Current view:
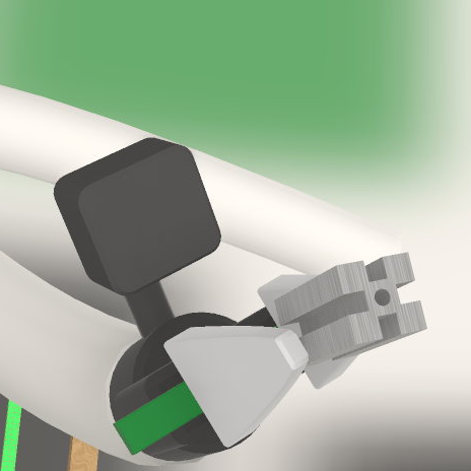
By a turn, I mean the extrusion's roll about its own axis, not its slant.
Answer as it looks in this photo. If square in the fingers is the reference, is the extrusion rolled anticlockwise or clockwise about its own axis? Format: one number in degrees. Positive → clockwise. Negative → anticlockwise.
18

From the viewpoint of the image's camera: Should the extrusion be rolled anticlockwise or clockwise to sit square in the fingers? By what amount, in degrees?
anticlockwise, 18 degrees

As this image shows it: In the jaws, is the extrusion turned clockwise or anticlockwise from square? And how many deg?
clockwise, 18 degrees
